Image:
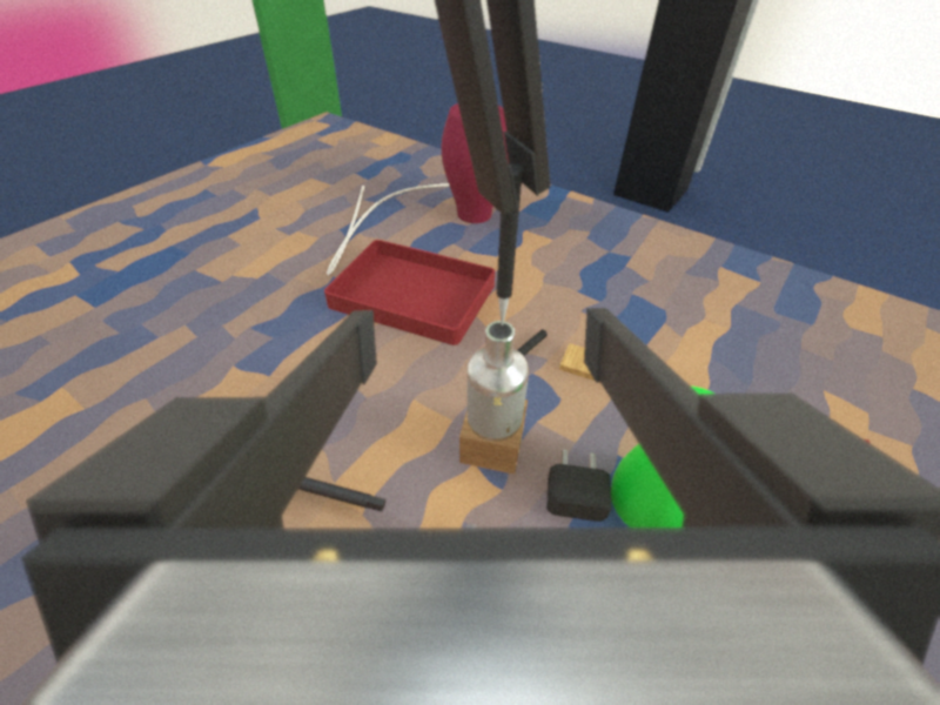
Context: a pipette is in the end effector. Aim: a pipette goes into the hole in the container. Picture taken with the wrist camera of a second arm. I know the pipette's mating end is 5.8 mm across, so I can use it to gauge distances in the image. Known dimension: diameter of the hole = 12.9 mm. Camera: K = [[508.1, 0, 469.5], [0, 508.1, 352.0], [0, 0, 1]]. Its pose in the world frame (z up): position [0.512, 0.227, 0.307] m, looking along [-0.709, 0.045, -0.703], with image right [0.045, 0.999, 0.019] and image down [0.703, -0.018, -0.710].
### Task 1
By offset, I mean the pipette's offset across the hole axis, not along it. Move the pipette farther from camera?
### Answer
Yes

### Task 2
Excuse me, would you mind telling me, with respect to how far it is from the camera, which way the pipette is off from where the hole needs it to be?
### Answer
Too near the camera

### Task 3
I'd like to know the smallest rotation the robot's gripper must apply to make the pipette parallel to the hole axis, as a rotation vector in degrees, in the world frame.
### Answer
[0, 0, 0]

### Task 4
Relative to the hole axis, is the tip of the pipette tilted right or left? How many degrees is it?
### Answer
0°

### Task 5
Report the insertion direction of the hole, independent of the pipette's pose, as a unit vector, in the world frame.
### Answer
[-0.08, 0.02, -1.00]

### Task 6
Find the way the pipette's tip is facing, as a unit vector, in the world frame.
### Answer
[-0.08, 0.02, -1.00]
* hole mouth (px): [500, 330]
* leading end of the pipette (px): [502, 324]
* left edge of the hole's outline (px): [488, 329]
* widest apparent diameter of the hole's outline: 23 px
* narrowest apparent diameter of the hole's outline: 17 px
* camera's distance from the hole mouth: 28.0 cm
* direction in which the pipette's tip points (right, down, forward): [0.00, 0.65, 0.76]
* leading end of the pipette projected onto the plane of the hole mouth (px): [501, 334]
